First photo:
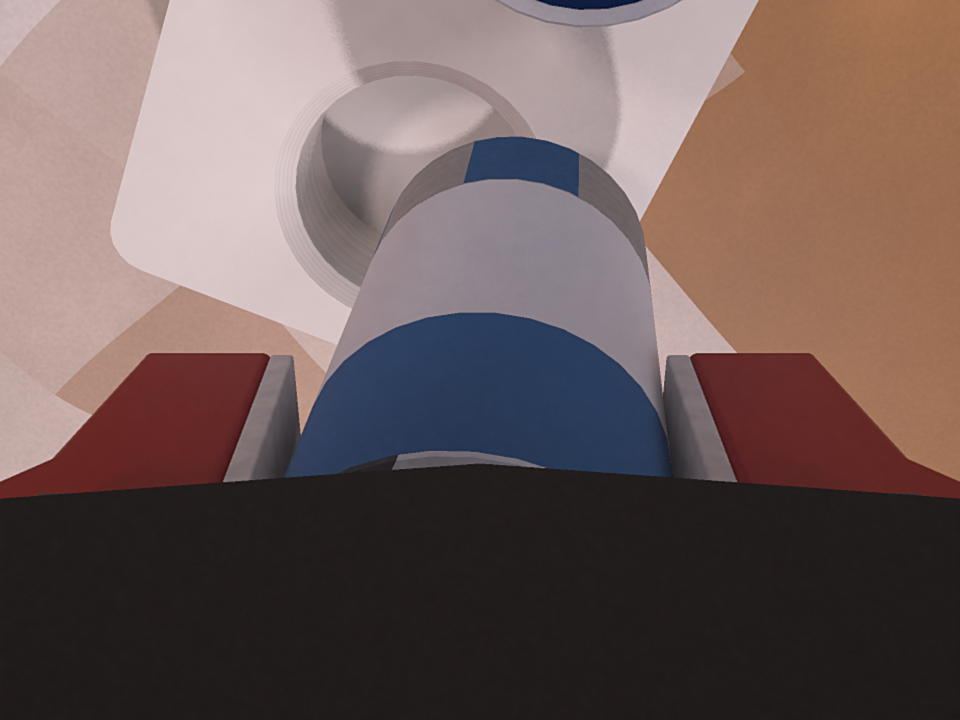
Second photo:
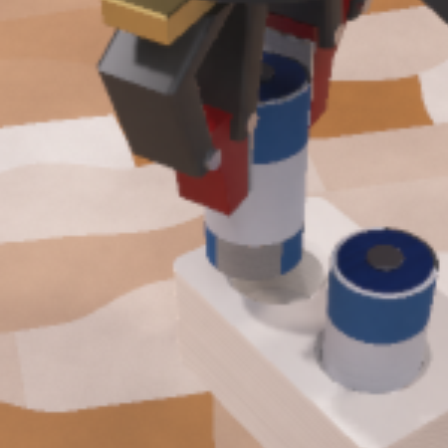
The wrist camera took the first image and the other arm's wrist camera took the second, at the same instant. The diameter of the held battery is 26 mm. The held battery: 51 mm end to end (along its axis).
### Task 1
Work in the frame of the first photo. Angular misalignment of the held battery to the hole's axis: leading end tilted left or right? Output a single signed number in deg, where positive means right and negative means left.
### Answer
2.9
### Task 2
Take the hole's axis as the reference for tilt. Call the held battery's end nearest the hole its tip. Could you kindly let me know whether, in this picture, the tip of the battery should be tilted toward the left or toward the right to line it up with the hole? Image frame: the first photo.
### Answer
The tip should be tilted toward the left.
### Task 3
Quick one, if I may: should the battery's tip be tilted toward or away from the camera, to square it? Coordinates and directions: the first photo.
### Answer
Away
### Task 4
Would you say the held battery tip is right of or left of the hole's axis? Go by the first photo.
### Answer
right
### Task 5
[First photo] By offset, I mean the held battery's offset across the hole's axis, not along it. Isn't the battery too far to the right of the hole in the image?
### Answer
Yes
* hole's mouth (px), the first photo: (412, 201)
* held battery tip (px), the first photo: (513, 261)
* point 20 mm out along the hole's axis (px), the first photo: (393, 277)
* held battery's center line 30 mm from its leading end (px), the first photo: (490, 436)
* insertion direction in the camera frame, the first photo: [0.03, -0.49, 0.87]
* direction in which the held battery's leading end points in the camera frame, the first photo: [0.09, -0.52, 0.85]
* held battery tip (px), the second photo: (254, 251)
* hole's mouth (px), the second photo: (277, 267)
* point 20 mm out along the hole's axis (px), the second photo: (279, 210)
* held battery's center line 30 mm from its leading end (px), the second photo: (255, 151)
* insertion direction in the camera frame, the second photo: [0.02, 0.64, 0.77]
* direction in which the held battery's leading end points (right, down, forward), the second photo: [0.02, 0.69, 0.73]
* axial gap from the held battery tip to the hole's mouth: 13 mm
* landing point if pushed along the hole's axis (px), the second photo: (253, 289)
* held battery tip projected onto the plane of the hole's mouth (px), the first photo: (514, 212)
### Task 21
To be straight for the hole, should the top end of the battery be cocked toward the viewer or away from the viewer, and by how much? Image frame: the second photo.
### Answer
Toward the viewer, 3.7°
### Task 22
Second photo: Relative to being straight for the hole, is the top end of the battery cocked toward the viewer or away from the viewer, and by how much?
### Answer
Away from the viewer, 3.7°
